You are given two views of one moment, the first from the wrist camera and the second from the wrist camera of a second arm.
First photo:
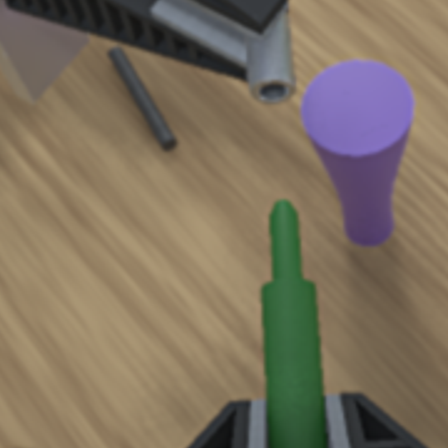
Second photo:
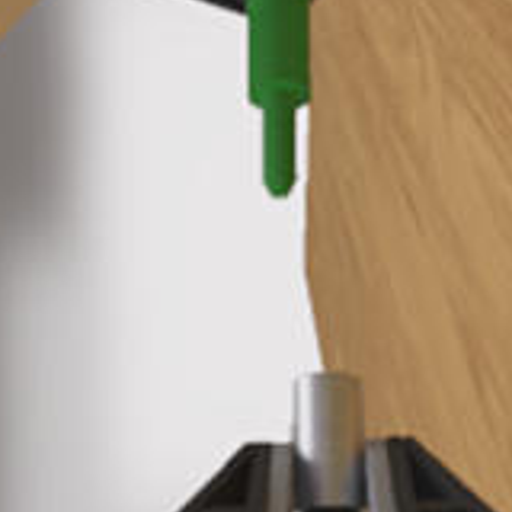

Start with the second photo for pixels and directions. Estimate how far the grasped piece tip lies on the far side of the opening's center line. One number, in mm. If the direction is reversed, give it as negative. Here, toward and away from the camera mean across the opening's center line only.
0.0
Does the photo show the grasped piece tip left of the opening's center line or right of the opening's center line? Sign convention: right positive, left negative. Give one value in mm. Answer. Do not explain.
-5.2
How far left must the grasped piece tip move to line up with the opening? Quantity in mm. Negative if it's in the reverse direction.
-5.2
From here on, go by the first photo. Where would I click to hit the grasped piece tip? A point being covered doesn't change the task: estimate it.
(282, 202)
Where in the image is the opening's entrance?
(273, 92)
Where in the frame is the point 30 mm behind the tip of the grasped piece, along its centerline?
(295, 401)
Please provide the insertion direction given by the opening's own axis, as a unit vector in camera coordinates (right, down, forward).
[-0.10, -0.93, 0.35]
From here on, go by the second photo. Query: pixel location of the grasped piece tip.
(279, 196)
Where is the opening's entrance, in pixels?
(328, 379)
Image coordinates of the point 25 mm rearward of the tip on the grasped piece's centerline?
(278, 18)
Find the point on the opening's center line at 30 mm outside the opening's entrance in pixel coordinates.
(322, 142)
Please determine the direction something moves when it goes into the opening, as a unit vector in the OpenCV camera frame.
[0.04, 0.93, -0.37]
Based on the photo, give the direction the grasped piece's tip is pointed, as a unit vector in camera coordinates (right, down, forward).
[0.04, 0.94, -0.35]
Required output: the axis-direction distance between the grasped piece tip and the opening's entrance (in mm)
22.8 mm
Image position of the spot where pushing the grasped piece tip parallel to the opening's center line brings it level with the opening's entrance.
(280, 380)
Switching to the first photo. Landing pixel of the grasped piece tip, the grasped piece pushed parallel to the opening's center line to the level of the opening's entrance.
(271, 74)
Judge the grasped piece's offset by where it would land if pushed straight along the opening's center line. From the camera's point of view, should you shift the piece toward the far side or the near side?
The far side
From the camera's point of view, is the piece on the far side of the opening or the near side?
The near side
